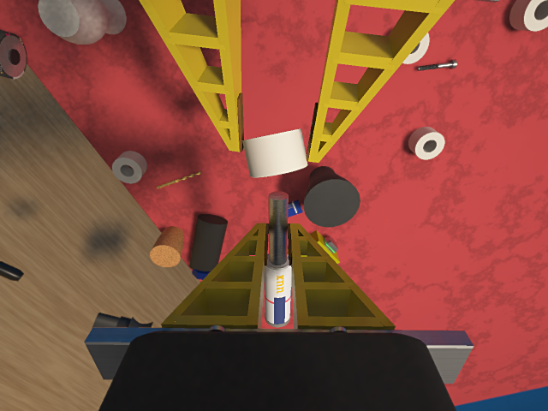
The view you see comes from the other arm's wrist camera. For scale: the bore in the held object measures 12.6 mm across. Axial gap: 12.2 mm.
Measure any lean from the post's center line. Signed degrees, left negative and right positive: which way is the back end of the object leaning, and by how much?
-11.4°
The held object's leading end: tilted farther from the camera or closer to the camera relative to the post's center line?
Closer
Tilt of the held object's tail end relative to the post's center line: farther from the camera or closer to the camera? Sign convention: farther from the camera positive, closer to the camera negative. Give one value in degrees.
16.0
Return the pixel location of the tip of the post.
(278, 195)
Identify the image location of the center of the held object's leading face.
(278, 170)
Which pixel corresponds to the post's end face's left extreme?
(268, 195)
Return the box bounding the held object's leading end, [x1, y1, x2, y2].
[250, 164, 307, 177]
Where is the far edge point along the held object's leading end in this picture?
(280, 167)
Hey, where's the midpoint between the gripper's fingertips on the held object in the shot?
(274, 153)
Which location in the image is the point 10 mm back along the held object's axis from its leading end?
(274, 149)
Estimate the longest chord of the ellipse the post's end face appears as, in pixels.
20
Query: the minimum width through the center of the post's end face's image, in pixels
9
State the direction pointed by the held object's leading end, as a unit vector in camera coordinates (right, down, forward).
[0.19, 0.95, 0.24]
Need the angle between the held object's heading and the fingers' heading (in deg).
39.4
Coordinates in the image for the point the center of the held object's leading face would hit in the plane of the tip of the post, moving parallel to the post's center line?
(278, 194)
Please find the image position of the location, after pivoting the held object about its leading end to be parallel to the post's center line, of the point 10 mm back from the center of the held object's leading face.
(278, 149)
